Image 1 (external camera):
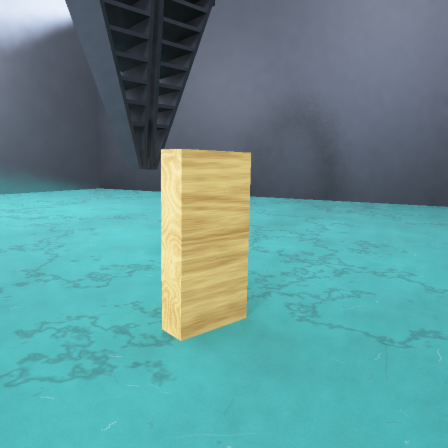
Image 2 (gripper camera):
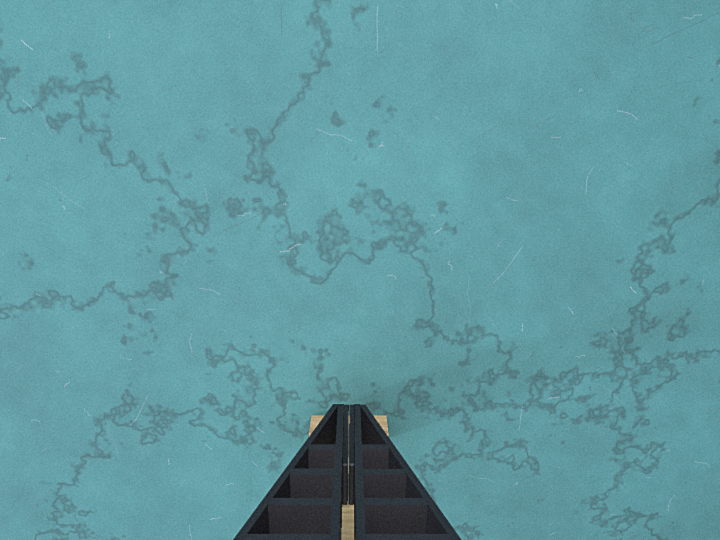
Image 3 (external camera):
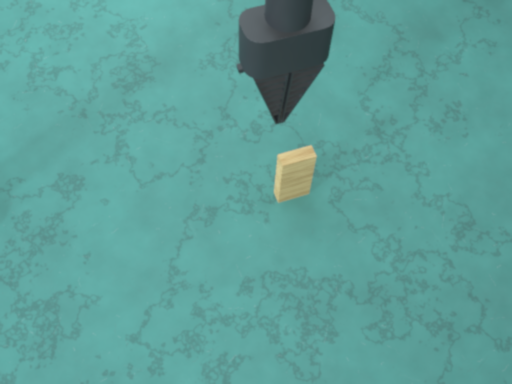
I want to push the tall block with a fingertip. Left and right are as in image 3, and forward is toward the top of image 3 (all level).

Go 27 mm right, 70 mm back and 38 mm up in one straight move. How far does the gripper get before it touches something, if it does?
All the way
